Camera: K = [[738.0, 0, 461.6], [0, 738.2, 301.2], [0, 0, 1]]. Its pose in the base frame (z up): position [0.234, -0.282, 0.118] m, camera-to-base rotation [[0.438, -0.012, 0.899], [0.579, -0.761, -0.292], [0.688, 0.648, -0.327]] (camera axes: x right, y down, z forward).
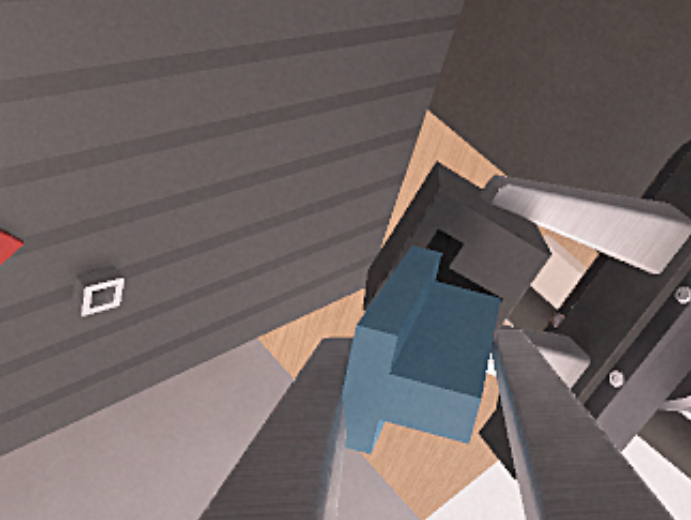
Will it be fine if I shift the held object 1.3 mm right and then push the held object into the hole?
Not yet. Swing the held object's back end 10° right and 6° farther from the camera, pivoting on its tip. Twist it 19° clockwise, as seen from its back end. Then make that move, and push it straight in.
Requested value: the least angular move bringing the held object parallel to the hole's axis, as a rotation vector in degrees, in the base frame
[-1, 11, -2]
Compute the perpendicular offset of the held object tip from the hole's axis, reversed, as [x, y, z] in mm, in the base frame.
[0.6, 0.9, 0.8]
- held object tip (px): (449, 303)
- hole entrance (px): (453, 291)
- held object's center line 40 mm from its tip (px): (418, 380)
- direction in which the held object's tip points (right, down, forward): [0.11, -0.32, 0.94]
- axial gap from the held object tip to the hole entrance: 6.2 mm
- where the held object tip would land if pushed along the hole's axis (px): (447, 292)
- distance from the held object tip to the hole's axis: 1.3 mm
